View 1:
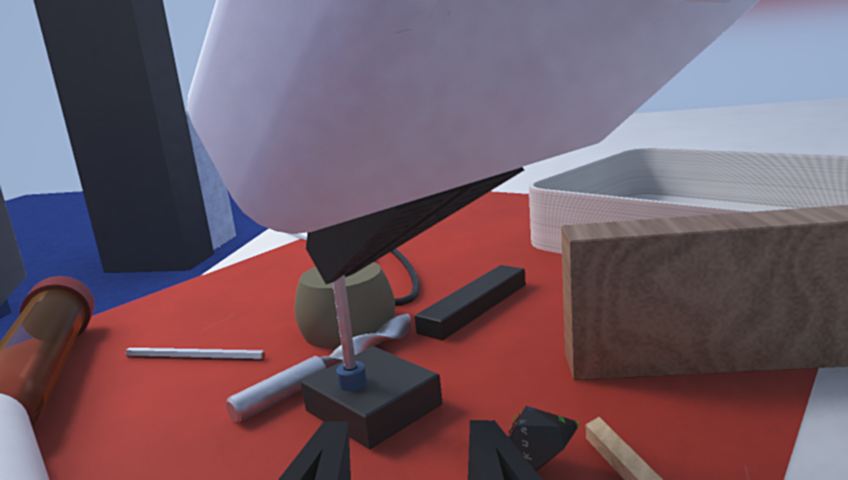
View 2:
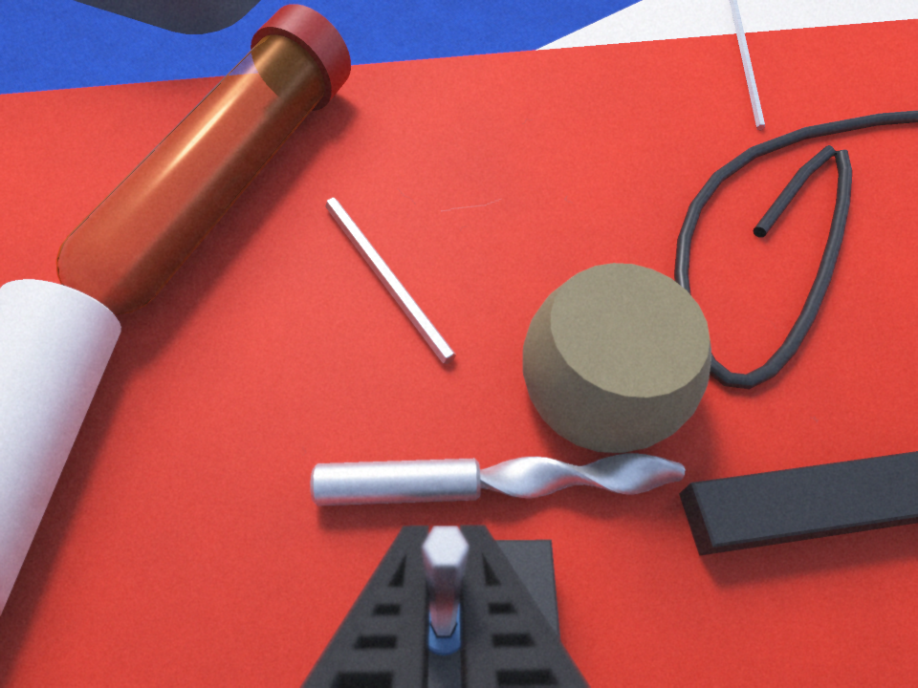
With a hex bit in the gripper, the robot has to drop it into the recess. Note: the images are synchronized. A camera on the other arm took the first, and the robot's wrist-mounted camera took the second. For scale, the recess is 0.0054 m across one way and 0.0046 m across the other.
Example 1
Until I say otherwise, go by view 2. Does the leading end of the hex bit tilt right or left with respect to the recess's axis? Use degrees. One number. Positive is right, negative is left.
0
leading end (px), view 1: (350, 366)
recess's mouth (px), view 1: (350, 367)
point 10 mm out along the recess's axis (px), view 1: (346, 341)
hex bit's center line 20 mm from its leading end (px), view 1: (343, 314)
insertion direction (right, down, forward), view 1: [0.09, 0.95, 0.29]
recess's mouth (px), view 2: (443, 624)
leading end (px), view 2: (443, 624)
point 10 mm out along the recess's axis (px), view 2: (443, 617)
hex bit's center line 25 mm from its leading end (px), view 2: (444, 606)
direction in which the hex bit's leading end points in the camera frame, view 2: [-0.02, 0.50, 0.86]
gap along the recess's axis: 0 mm
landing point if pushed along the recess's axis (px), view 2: (443, 624)
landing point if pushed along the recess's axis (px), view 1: (350, 367)
